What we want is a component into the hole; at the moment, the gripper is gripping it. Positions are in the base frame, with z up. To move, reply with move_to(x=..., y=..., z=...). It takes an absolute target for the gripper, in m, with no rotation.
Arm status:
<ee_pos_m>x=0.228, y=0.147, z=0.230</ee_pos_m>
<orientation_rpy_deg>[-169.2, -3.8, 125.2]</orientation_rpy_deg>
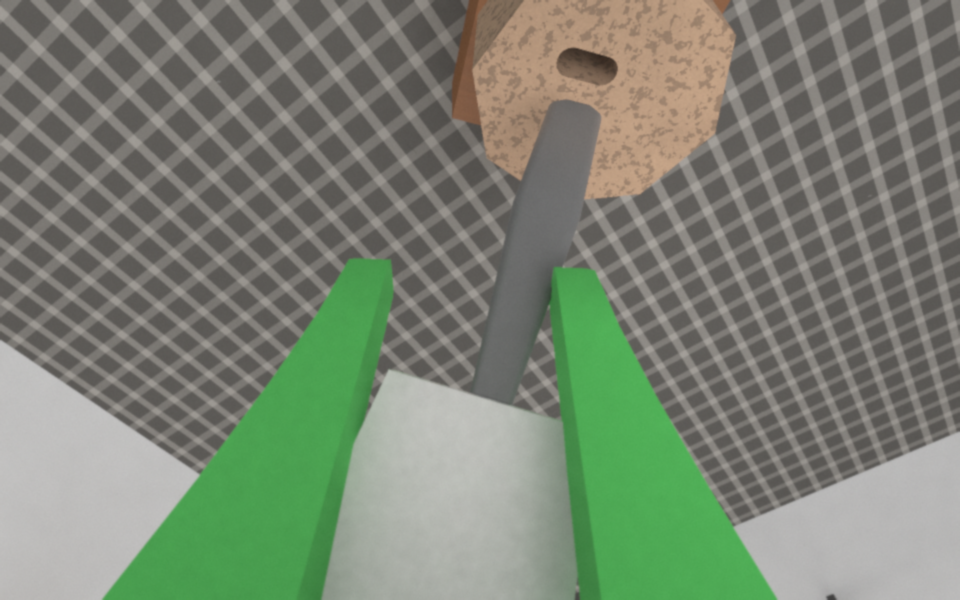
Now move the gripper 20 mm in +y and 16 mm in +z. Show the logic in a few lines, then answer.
Now at x=0.228, y=0.147, z=0.230
Move by x=0.000, y=0.020, z=0.016
x: 0.228 + 0.000 = 0.228
y: 0.147 + 0.020 = 0.167
z: 0.230 + 0.016 = 0.246
Answer: move_to(x=0.228, y=0.167, z=0.246)
